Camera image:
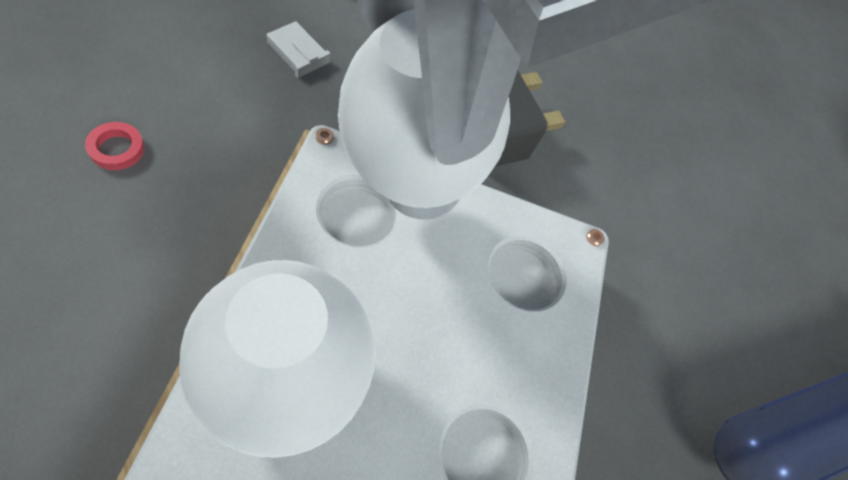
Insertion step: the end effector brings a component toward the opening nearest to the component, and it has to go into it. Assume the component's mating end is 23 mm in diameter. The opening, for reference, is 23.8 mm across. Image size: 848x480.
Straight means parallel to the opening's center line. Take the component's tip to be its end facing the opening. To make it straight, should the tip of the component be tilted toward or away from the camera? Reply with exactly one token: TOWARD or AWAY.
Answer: TOWARD
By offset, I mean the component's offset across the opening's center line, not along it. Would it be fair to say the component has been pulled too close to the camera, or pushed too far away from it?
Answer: pushed
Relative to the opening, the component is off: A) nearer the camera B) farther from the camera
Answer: B
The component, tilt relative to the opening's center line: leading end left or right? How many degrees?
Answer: 10 degrees right
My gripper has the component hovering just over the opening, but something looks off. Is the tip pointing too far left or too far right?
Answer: Too far right.
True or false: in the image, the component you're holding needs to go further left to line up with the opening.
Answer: True
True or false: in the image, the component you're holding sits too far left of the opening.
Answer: False
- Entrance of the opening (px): (358, 210)
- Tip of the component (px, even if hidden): (424, 185)
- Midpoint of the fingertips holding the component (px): (423, 86)
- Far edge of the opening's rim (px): (368, 179)
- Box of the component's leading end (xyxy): [387, 154, 460, 219]
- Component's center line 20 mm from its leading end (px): (424, 149)
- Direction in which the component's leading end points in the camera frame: [0.00, 0.39, 0.92]
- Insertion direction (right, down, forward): [-0.20, 0.45, 0.87]
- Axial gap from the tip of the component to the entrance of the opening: 13 mm
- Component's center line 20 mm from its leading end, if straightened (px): (439, 145)
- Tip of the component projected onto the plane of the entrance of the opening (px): (415, 208)
